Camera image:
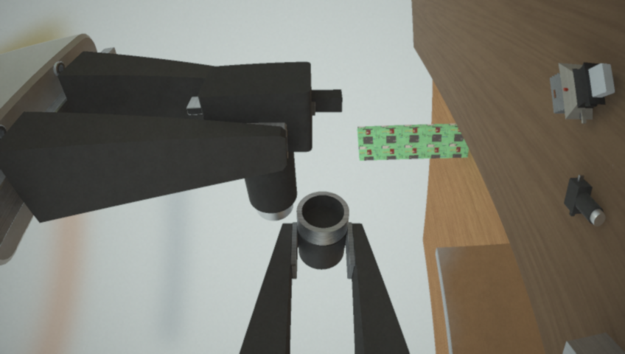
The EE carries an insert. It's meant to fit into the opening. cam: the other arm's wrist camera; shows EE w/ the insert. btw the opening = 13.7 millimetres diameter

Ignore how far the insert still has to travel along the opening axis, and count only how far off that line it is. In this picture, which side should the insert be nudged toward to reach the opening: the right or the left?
It should be nudged toward the right.
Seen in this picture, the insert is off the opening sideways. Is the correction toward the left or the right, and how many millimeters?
Toward the right, 15.3 mm
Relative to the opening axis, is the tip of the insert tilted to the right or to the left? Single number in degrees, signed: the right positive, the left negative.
1
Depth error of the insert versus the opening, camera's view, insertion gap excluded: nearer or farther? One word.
farther
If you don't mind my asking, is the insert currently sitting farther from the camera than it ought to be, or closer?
farther
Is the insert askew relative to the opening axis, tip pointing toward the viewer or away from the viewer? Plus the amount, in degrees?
0°
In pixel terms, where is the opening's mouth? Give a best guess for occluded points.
[323, 210]
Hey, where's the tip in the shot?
[275, 206]
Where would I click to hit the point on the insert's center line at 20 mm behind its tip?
[267, 160]
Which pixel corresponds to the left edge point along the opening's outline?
[301, 211]
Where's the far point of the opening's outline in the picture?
[321, 195]
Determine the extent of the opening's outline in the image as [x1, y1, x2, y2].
[301, 195, 344, 228]
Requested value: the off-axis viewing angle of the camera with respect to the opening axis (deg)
39
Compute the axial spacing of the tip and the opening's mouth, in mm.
0.9
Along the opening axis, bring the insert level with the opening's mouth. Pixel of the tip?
[275, 208]
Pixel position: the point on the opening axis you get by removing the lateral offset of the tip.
[323, 209]
